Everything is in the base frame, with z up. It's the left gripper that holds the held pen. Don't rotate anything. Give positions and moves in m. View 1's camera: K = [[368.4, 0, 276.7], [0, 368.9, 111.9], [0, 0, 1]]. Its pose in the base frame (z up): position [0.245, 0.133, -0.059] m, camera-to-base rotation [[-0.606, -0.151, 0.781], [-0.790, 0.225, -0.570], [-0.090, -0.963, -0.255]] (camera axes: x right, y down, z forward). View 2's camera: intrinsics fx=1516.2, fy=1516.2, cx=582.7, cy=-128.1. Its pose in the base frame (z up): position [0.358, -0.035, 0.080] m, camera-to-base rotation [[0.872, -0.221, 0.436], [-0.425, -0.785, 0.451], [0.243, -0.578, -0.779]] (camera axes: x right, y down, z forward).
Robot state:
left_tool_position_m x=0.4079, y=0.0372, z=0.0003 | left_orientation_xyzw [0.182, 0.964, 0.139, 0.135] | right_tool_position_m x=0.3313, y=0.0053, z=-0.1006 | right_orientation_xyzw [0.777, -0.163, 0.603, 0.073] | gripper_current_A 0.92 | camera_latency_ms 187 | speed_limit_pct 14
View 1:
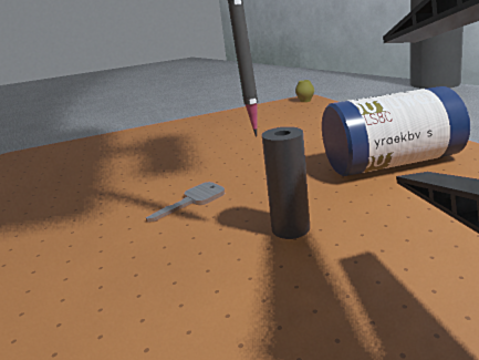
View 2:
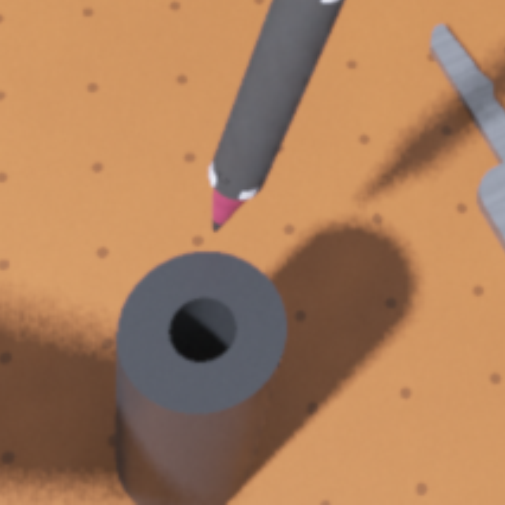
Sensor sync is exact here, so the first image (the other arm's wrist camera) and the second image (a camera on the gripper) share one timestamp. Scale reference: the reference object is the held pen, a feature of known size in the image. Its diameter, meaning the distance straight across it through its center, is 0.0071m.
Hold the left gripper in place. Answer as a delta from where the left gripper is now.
x=0.0000, y=0.0000, z=0.0000
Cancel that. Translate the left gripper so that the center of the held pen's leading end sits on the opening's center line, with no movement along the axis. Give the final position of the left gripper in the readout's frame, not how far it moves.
x=0.4023, y=0.0249, z=0.0003
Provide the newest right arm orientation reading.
[0.777, -0.163, 0.603, 0.073]
